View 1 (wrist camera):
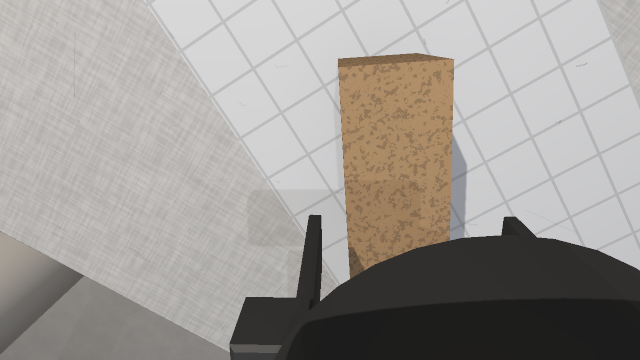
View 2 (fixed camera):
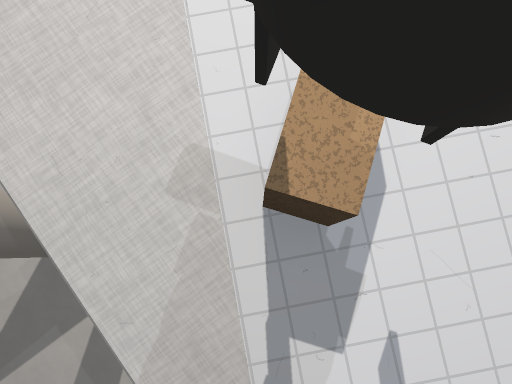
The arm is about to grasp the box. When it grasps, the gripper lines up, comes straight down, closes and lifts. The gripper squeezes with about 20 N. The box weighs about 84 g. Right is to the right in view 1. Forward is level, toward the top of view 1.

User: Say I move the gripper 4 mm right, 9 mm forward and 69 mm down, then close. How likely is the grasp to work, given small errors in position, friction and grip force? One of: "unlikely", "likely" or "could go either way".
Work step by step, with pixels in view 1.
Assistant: Open fingertips: (333, 163) and (458, 164)
Their height above the table: 41 mm
Way in: clear.
The fingers overlap it by 37 mm from their tips.
Width at the pads: 43 mm
Once gripped, the pads press on it head-on.
Weight: about 84 g
Center of mass: (387, 163), 1 mm horizontally from the middle of where it's gripped
The pads can hold that.
Answer: likely
